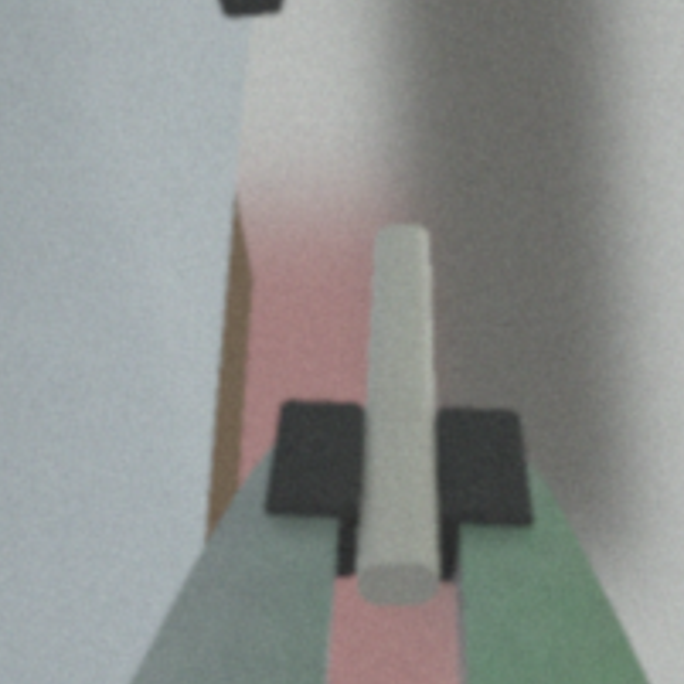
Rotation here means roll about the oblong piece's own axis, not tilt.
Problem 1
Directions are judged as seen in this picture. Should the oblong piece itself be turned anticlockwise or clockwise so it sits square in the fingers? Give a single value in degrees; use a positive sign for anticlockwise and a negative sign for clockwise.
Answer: -6
